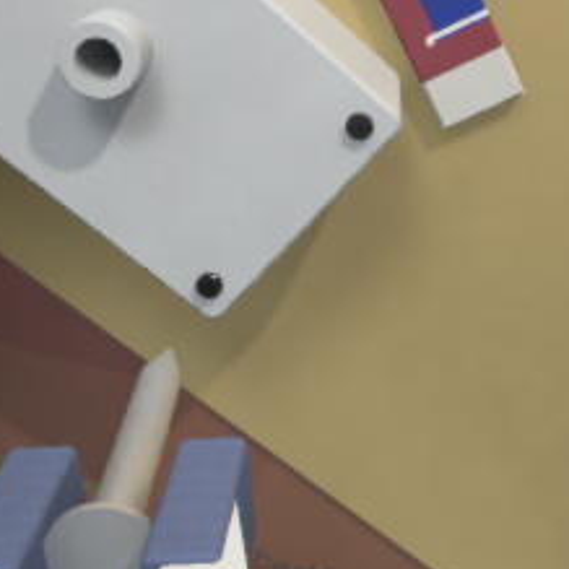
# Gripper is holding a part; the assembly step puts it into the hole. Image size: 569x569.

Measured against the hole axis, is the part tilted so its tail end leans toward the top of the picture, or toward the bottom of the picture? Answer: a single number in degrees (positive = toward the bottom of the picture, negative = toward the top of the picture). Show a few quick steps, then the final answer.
Tip at (169, 350)
30 mm back along its center line: (132, 468)
If it were straight, that would be at (120, 469)
The difference has a component of 0.3 px toward the top of the picture
At about 7.26 px/mm, that's 0.3 / 7.26 = 0.0 mm
Its tail end leans asin(0.0 / 30) = 0° that way
Answer: 0
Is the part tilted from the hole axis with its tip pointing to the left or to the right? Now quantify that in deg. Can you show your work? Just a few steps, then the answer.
Tip at (169, 350)
30 mm back along its center line: (132, 468)
If it were straight, that would be at (120, 469)
The difference has a component of 11.9 px to the right
At about 8.51 px/mm, that's 11.9 / 8.51 = 1.4 mm
Its tail end leans asin(1.4 / 30) = 3° that way, so its tip points to the left
Answer: 3 deg left
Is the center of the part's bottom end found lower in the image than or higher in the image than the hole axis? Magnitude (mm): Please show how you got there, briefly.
Tip at (169, 350), hole at (98, 60)
Gap along the axis ≈ 14.7 mm
Pushed straight in, it lands at (187, 307)
Its miss has a component of 248.5 px toward the bottom of the picture
Scale that way ≈ 6.21 px/mm
Offset = 248.5 / 6.21 = 40.0 mm
Answer: 40.0 mm lower
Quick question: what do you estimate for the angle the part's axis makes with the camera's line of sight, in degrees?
29
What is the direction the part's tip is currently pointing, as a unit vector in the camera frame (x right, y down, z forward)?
[-0.10, -0.32, 0.94]
